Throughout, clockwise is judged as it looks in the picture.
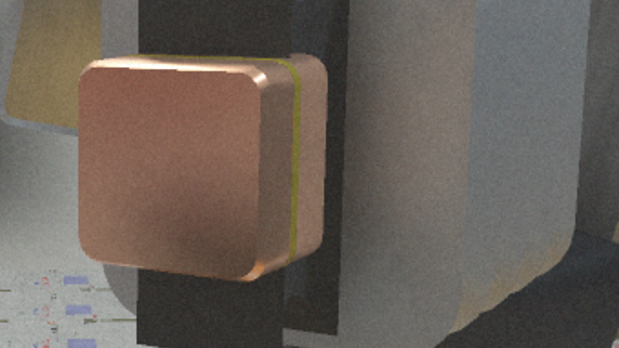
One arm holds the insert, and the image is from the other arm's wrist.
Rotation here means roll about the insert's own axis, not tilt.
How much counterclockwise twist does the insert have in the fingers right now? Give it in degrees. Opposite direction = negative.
14
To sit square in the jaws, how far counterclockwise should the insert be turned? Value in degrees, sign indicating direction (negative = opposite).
-14
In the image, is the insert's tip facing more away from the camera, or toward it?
toward
